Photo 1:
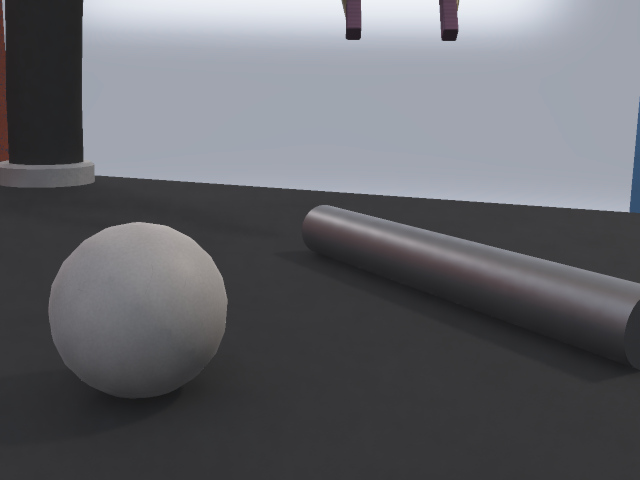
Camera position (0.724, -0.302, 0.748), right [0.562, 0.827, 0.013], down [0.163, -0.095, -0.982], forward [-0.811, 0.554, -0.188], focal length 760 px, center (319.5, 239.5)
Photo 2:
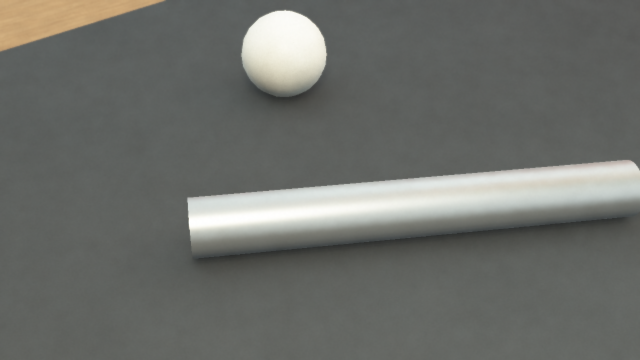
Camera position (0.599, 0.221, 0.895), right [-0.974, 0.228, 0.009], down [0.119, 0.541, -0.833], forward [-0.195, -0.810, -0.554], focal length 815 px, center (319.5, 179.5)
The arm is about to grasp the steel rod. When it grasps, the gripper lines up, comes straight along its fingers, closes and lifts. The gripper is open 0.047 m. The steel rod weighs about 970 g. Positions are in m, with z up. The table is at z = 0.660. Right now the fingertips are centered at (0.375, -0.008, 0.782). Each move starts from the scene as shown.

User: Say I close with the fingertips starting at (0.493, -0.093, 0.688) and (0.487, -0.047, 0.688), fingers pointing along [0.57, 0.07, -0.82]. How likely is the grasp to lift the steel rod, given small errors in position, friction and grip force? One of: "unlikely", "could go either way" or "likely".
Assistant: unlikely

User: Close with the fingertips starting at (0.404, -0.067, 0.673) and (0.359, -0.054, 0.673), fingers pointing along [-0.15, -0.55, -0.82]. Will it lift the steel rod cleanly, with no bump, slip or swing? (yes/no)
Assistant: no

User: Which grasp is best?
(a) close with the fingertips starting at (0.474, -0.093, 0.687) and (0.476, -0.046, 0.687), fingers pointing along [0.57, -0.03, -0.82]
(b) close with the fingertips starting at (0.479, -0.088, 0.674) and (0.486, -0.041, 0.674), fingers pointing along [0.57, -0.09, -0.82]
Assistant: (b)
